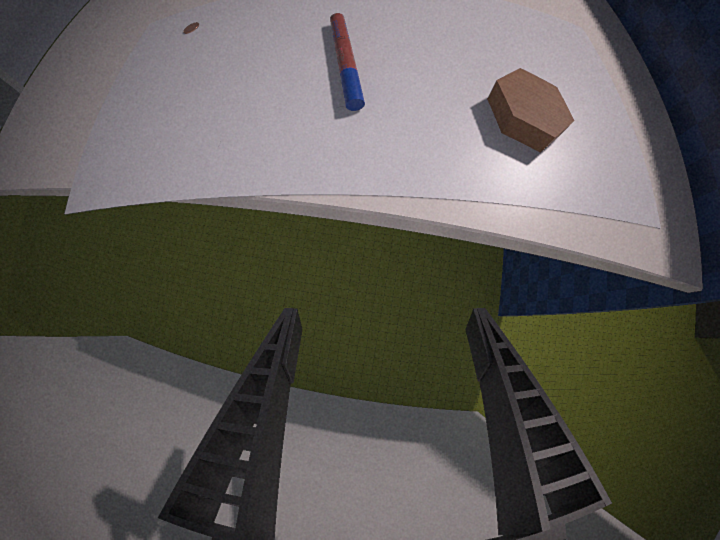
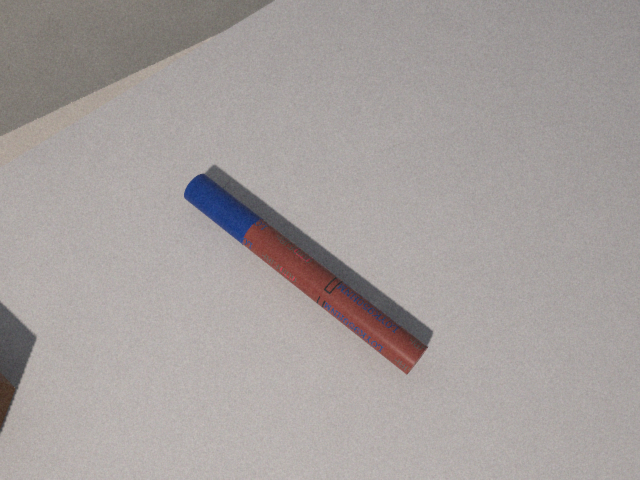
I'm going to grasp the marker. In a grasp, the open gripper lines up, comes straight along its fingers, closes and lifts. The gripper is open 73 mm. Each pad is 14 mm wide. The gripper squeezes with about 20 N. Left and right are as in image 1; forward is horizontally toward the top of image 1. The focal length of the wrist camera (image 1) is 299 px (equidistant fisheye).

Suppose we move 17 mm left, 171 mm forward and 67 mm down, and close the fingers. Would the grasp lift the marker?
No

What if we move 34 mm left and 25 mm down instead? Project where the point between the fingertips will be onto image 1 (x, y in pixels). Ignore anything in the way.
[315, 319]

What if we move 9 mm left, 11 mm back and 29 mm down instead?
[365, 341]

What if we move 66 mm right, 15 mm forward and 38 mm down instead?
[493, 291]

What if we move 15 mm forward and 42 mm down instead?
[380, 293]
